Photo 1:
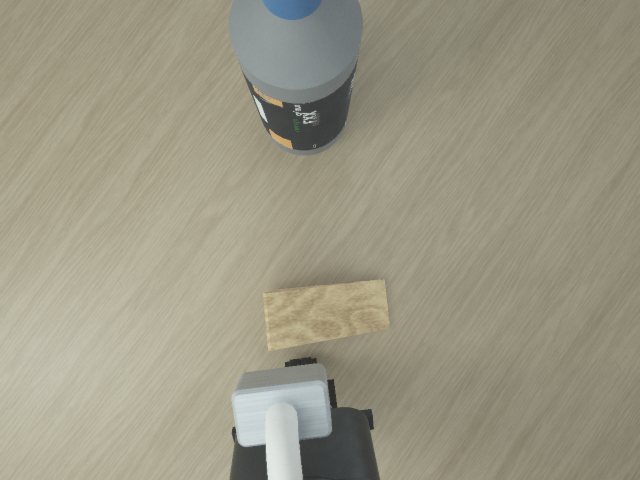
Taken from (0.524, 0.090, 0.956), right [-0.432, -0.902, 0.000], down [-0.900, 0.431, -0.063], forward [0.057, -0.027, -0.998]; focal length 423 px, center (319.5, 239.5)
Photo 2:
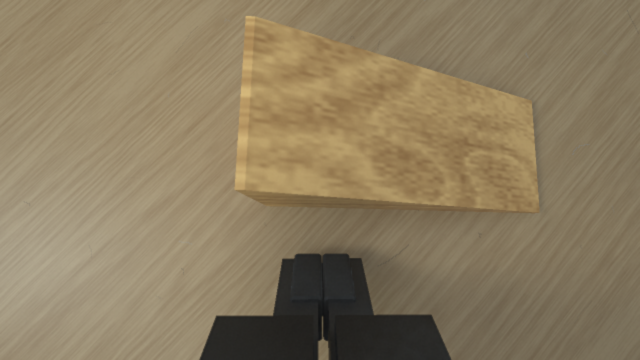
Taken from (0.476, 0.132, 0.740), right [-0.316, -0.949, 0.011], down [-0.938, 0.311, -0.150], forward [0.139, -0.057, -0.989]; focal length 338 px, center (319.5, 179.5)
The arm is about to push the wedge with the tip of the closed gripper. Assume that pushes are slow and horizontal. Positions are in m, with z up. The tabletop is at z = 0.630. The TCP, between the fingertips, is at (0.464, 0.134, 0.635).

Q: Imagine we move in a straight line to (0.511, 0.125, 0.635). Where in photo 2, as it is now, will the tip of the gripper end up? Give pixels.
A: (303, 122)

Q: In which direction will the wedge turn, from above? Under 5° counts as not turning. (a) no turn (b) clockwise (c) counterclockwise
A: b
